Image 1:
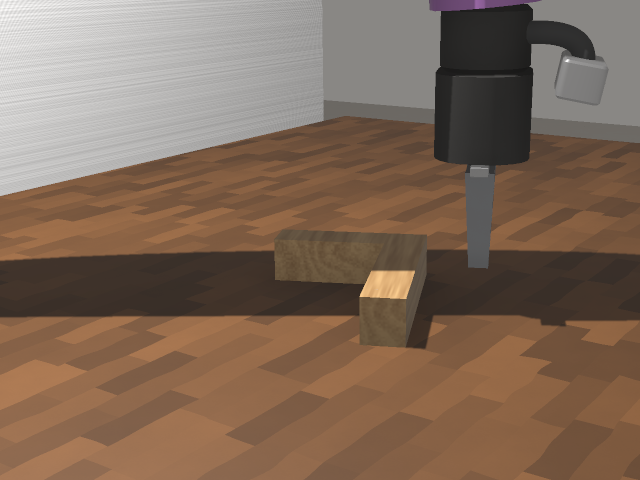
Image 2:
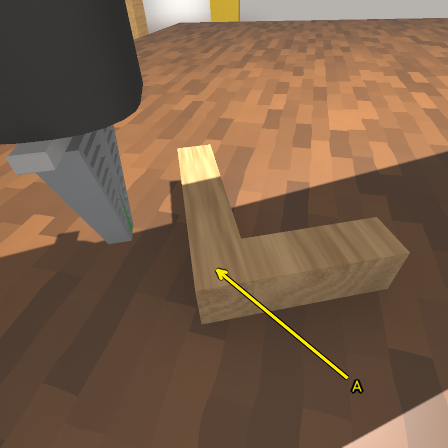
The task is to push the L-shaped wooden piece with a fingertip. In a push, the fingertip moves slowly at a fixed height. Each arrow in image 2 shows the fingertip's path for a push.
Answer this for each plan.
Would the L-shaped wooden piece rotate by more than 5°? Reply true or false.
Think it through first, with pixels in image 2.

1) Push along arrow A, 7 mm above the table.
Center of mass: [240, 229]
Path: [346, 377] to [217, 270]
Looking along the push, its line passes 29 mm left of the center of mass.
Pushing on the left turns it clockwise.
Answer: true
